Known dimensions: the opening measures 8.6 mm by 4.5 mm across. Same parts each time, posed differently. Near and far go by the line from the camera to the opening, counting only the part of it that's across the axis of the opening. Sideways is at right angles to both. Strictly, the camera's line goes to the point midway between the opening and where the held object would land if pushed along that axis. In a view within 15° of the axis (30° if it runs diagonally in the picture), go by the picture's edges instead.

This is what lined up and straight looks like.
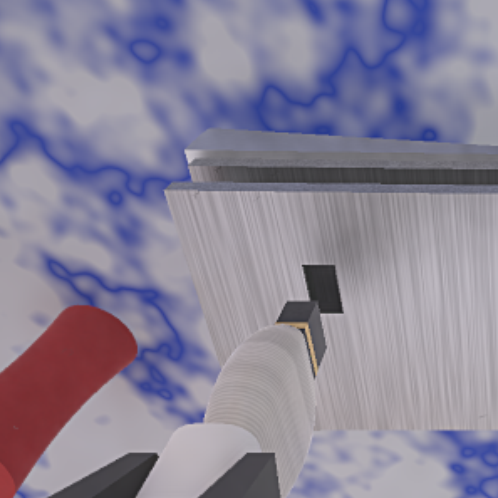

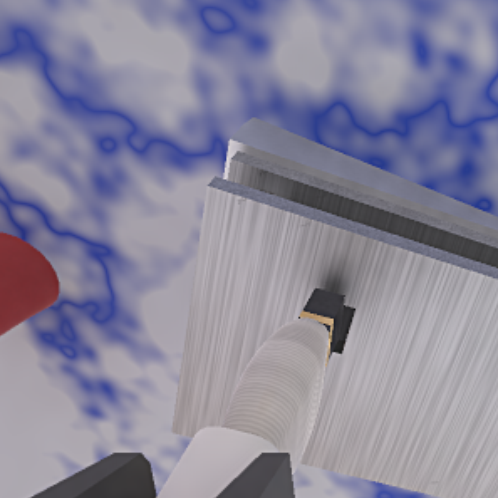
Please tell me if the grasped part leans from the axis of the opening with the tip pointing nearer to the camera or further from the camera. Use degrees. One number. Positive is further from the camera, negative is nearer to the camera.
-5

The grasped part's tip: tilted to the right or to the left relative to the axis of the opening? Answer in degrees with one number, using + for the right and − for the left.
3

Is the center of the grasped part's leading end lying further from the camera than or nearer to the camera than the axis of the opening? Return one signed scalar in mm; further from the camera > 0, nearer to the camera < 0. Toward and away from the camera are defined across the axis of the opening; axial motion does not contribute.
-2.8
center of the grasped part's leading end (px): (328, 312)

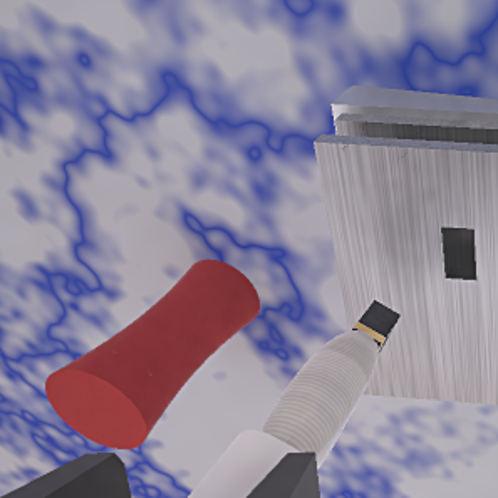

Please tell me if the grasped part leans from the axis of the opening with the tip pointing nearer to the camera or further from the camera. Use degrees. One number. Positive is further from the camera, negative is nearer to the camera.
-4

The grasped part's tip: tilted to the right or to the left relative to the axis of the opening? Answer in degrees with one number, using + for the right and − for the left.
7

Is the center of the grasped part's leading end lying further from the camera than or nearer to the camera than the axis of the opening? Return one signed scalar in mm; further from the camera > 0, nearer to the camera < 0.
9.6
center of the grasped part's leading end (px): (378, 325)

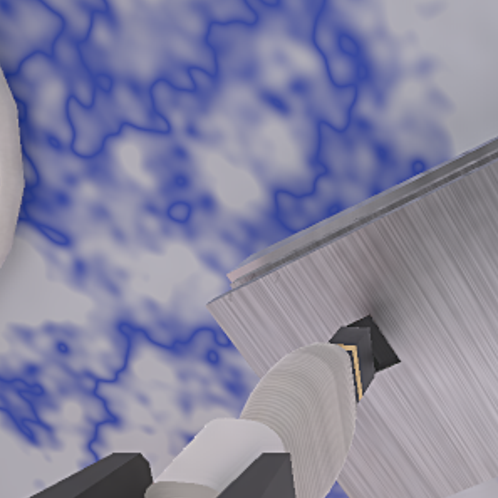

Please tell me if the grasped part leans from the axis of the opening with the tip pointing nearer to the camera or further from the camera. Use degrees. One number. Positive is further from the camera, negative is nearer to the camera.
-6

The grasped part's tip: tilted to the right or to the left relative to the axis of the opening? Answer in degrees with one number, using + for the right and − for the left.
3

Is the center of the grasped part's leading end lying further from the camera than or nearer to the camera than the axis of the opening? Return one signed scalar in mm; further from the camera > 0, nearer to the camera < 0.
-0.8
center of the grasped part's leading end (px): (359, 350)

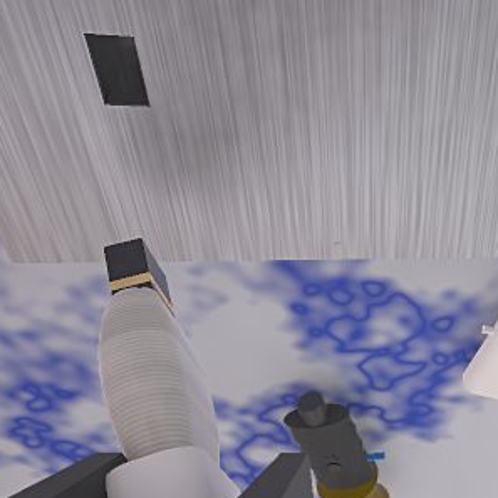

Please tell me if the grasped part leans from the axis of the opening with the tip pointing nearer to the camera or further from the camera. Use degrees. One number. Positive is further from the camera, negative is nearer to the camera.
-5

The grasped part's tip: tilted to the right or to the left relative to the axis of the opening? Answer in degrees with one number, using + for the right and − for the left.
-17

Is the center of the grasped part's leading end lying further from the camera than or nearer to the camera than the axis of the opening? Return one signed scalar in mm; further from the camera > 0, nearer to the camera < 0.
17.7
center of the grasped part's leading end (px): (135, 260)

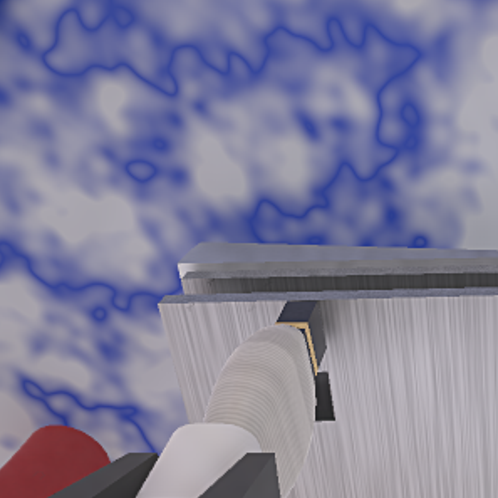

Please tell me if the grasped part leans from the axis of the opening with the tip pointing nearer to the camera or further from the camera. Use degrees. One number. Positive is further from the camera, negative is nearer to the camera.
-9

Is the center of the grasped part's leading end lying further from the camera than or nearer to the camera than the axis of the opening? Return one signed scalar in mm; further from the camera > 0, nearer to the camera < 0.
-12.1
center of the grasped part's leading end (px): (308, 323)

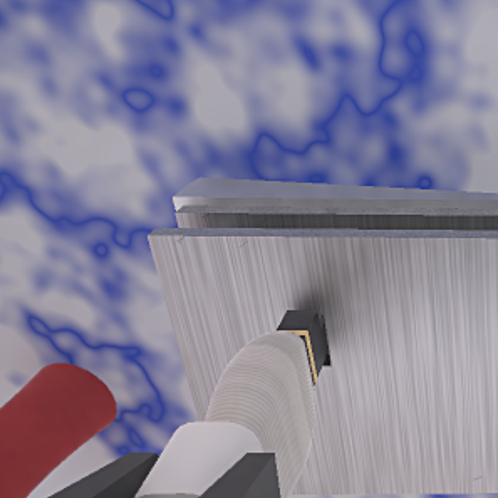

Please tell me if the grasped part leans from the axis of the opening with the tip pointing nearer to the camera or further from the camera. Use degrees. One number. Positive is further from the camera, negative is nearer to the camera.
-3

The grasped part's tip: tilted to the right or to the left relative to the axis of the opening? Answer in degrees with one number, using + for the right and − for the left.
-2

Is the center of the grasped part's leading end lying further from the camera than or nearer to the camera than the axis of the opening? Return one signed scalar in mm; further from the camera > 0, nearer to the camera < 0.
-1.3
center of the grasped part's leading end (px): (307, 332)
